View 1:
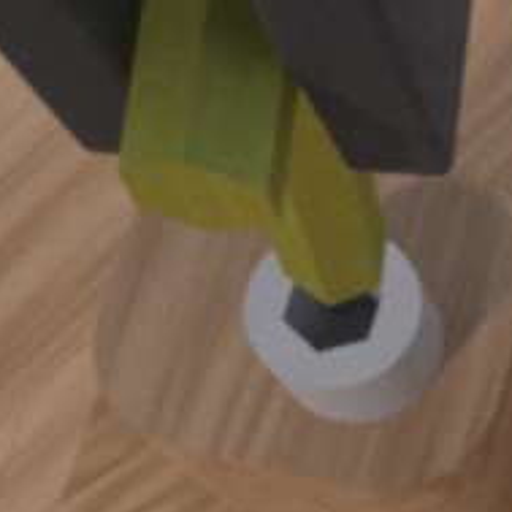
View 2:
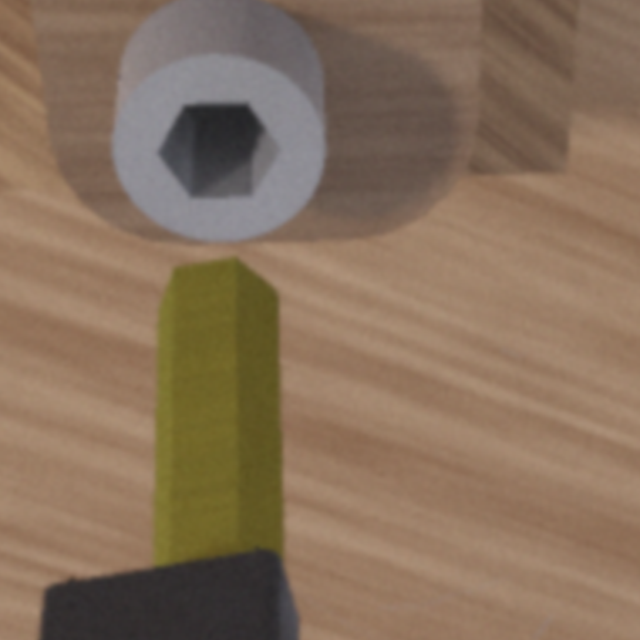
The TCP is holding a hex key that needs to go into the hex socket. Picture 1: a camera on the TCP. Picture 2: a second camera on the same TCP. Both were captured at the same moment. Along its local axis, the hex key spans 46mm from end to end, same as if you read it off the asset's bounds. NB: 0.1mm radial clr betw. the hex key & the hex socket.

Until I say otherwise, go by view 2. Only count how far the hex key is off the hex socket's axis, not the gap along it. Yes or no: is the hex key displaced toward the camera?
No

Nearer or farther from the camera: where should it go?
nearer

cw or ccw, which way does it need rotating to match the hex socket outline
cw

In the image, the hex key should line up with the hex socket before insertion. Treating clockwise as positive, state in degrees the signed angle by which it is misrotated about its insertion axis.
-10.3°

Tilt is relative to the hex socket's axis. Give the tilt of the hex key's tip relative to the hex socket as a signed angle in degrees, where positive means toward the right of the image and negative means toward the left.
-1.6°

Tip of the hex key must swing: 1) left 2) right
2

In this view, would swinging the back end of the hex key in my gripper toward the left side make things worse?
No

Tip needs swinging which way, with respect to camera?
Away from the camera.

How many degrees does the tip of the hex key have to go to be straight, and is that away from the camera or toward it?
8.7°, away from the camera

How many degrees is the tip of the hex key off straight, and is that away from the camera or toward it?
8.7°, toward the camera
